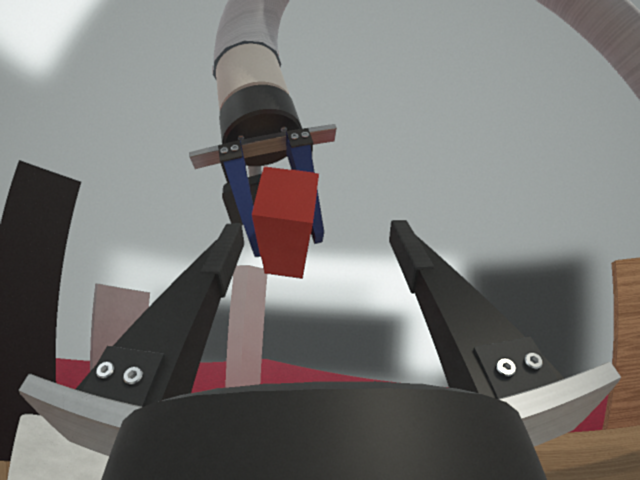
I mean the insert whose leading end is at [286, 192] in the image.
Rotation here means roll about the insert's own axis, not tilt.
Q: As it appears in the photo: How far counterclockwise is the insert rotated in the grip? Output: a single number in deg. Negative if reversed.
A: -22
